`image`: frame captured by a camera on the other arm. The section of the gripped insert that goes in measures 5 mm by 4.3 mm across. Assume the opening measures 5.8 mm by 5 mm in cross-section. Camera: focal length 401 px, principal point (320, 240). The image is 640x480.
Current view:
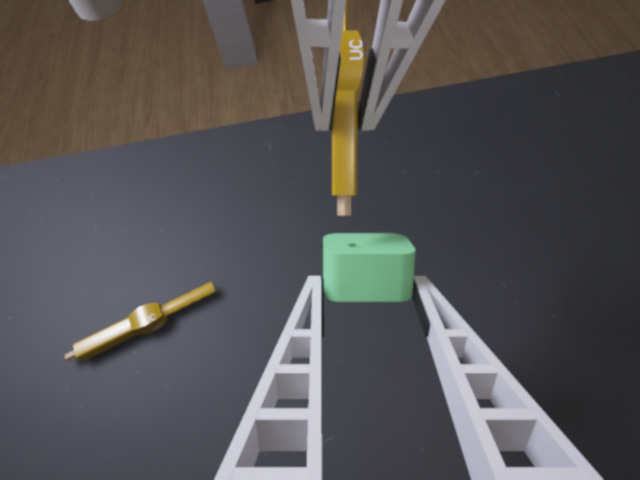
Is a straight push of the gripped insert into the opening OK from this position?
Not yet. Tilt the gripped insert's tail end 12° closer to the camera, pivoting on its tip. Turn it 3° counterclockwise, as seen from its tail end. Move the gripped insert 4.2 mm right. Then slide it straight in.
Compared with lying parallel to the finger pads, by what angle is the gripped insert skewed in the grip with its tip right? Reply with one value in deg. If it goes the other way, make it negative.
-1
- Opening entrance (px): (356, 245)
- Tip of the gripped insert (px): (344, 215)
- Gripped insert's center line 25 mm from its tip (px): (344, 136)
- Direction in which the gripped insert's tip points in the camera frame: [0.00, 1.00, 0.08]
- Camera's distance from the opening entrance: 13.2 cm
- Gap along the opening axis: 9.9 mm
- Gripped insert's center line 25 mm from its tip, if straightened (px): (345, 134)
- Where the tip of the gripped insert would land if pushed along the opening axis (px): (343, 244)
